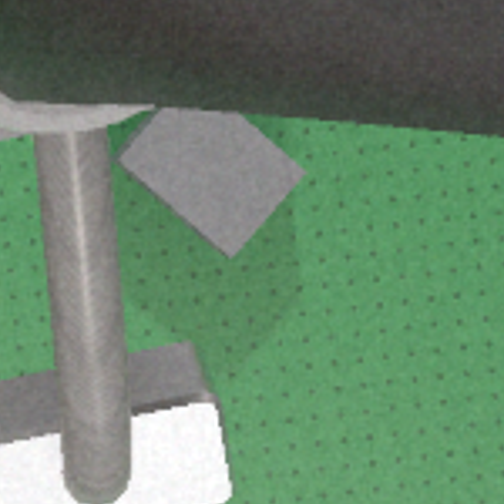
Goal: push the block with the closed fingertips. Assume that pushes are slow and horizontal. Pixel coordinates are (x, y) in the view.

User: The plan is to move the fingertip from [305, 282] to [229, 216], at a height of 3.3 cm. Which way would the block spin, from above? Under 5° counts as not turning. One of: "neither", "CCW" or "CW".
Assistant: CW
